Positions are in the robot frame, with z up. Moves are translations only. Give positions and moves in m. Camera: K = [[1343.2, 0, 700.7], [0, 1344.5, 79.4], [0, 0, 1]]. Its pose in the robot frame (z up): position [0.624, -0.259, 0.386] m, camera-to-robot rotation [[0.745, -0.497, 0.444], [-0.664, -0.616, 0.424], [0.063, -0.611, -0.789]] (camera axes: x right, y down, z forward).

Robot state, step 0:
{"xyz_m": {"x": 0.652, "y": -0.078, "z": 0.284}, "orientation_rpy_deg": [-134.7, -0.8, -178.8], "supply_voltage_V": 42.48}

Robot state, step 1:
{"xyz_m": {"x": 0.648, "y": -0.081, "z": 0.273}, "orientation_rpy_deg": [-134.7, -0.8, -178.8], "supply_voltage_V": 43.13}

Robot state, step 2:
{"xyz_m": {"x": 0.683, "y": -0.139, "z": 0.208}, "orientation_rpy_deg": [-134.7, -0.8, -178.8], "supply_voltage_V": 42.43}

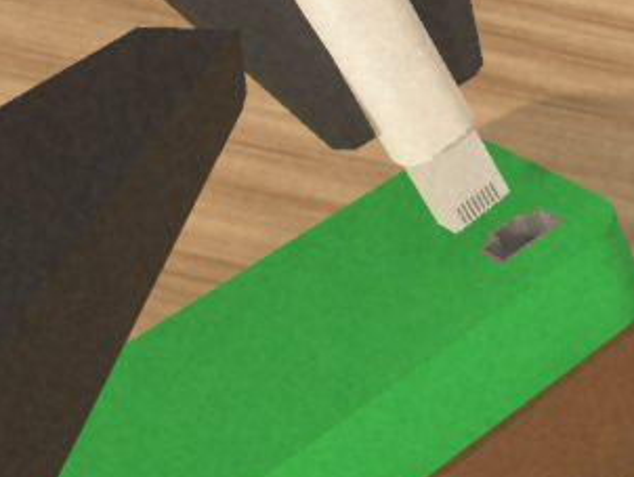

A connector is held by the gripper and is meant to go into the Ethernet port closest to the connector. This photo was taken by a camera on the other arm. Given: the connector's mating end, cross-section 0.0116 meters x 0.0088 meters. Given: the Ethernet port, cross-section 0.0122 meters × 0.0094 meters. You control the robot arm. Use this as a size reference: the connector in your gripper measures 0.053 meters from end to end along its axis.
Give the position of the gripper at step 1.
{"x": 0.648, "y": -0.081, "z": 0.273}
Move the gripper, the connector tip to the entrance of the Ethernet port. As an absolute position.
{"x": 0.689, "y": -0.144, "z": 0.200}
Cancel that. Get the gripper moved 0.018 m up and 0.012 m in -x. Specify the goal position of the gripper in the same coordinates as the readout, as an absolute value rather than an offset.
{"x": 0.671, "y": -0.139, "z": 0.226}
